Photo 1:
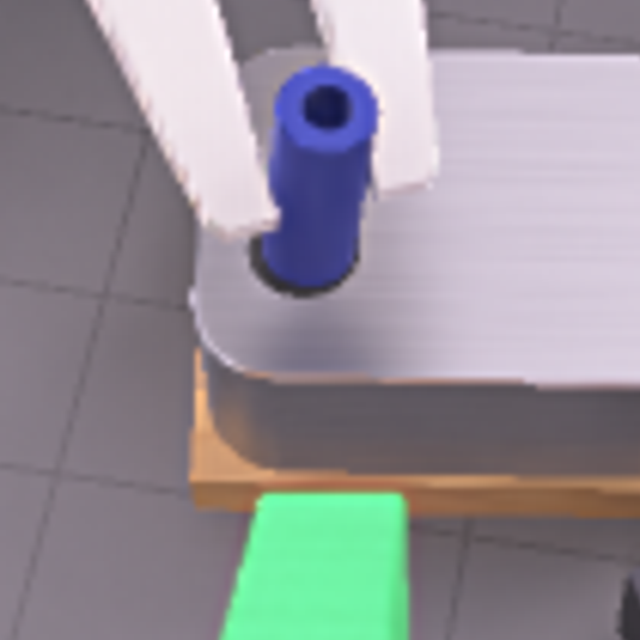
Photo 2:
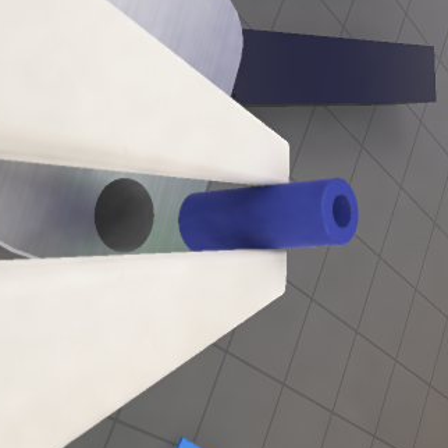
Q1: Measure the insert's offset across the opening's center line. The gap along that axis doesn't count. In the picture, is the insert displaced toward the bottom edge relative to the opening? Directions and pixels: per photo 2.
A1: Yes
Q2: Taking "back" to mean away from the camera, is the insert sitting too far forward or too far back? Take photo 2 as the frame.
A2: too far back
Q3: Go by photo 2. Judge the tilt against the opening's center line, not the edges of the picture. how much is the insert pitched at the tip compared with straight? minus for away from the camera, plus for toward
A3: +3.9°
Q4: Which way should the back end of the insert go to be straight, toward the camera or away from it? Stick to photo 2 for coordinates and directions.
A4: Toward the camera, by 3.9°.
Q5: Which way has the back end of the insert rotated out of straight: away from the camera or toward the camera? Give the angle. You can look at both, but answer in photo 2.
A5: Away from the camera, 3.9°
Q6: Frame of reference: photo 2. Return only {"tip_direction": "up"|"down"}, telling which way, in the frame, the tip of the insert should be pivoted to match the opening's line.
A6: {"tip_direction": "up"}
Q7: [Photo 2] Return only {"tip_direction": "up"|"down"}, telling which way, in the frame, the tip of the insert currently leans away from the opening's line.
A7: {"tip_direction": "down"}
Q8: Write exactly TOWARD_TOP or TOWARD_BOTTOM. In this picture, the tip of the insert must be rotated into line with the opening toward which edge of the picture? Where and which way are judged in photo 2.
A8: TOWARD_TOP
